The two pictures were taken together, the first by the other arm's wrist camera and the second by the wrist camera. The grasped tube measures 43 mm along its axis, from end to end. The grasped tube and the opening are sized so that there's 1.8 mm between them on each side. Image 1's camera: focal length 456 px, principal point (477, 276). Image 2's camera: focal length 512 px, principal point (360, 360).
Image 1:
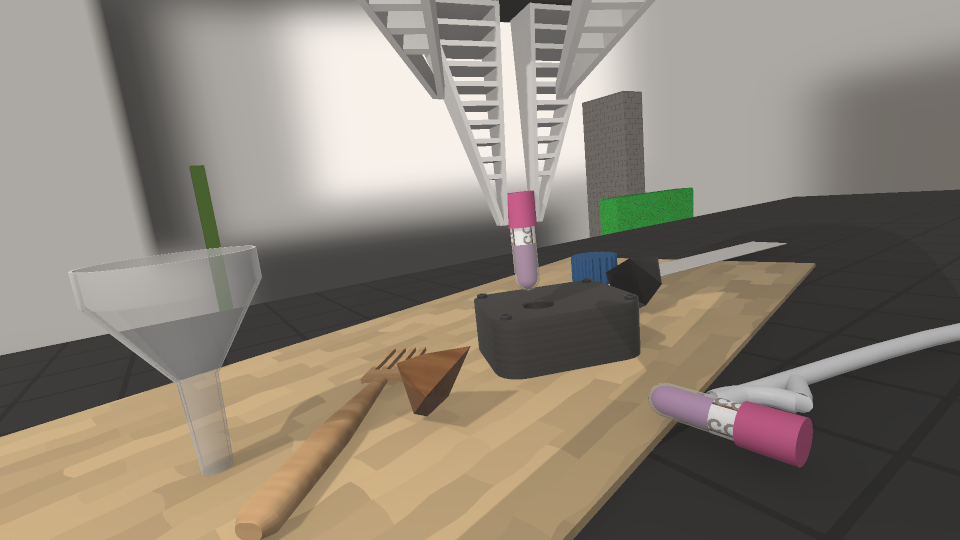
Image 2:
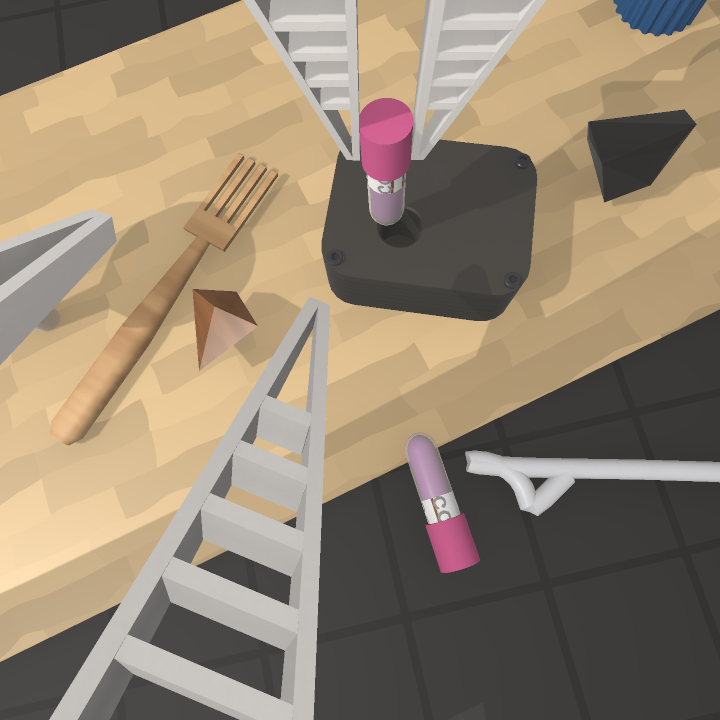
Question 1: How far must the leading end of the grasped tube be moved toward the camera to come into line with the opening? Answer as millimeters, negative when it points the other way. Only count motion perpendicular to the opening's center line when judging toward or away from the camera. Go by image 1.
-3

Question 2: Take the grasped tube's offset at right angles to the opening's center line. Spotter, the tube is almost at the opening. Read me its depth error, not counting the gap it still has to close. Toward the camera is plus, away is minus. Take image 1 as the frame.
+3 mm

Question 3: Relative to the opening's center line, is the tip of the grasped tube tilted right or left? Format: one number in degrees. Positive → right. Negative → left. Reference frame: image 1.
1

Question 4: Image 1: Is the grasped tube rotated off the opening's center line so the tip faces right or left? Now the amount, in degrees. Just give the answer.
Right, 1 deg
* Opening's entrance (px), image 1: (538, 304)
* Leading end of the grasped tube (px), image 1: (528, 289)
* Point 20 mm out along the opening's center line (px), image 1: (535, 260)
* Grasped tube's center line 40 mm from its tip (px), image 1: (519, 199)
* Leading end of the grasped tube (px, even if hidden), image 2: (386, 216)
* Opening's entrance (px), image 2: (400, 226)
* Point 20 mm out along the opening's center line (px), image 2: (403, 191)
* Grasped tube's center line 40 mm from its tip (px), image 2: (385, 129)
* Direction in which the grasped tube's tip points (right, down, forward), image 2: [0.06, 0.25, 0.97]
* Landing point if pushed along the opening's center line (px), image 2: (386, 228)
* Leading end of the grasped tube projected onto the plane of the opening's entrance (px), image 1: (530, 306)
